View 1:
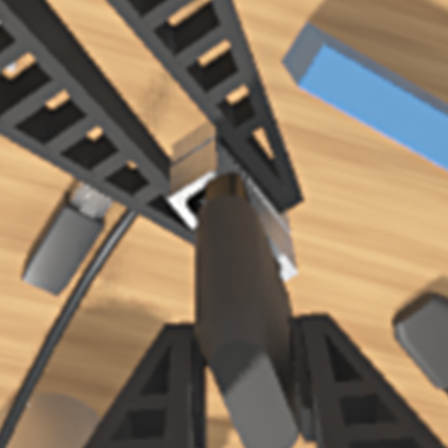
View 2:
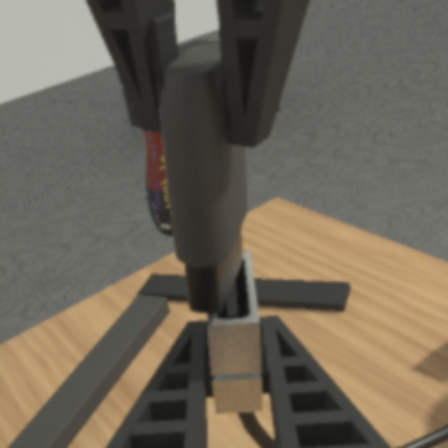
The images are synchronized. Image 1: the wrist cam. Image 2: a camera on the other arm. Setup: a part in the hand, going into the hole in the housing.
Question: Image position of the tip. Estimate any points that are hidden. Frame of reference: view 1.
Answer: [241, 228]

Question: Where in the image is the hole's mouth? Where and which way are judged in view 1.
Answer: [234, 236]

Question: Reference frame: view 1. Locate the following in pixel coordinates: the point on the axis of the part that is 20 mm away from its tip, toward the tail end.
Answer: [246, 294]

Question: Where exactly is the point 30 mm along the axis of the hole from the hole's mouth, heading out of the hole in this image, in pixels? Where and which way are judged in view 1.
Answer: [241, 341]

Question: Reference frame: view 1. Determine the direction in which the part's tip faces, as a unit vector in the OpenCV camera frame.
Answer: [-0.01, -0.39, 0.92]

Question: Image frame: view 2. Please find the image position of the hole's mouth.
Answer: [230, 285]

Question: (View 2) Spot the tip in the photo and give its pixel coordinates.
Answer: [217, 281]

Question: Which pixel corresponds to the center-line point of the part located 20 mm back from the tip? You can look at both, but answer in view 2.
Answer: [210, 190]

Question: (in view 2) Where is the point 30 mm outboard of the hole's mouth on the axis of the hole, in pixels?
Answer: [221, 148]

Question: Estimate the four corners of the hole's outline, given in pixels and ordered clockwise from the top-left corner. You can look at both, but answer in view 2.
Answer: [212, 257], [244, 255], [251, 318], [214, 320]

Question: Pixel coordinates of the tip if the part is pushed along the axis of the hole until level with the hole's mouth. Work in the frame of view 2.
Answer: [218, 291]

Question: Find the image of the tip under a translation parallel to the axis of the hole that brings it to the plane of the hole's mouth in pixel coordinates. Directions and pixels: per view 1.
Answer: [240, 221]

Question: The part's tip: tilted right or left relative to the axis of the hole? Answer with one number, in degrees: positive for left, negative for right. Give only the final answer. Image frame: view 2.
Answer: 0.0

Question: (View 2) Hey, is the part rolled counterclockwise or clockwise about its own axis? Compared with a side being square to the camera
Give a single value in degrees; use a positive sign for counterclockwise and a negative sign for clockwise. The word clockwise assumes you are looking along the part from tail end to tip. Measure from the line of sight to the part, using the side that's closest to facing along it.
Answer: -17.0

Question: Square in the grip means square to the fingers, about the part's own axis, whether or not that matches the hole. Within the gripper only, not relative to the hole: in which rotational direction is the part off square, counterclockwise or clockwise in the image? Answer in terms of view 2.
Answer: Counterclockwise

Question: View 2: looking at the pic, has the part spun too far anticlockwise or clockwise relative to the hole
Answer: clockwise

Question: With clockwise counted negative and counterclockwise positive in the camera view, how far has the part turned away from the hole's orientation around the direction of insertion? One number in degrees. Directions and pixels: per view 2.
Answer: -15.6°

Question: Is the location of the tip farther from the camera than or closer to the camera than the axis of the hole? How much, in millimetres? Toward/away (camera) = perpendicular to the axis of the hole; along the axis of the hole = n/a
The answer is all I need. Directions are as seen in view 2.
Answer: 2 mm closer

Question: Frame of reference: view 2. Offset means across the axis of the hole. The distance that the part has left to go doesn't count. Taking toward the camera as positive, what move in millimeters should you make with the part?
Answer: -2 mm
